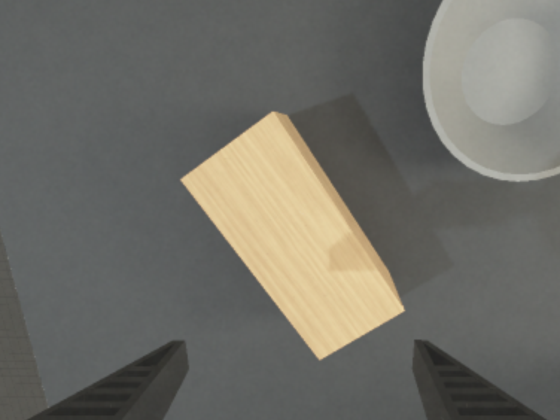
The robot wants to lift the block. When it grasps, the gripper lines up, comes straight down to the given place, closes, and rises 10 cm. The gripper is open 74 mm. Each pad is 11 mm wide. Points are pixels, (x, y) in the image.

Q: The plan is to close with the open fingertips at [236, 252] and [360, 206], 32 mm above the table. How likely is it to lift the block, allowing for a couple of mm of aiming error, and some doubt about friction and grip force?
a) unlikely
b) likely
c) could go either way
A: b
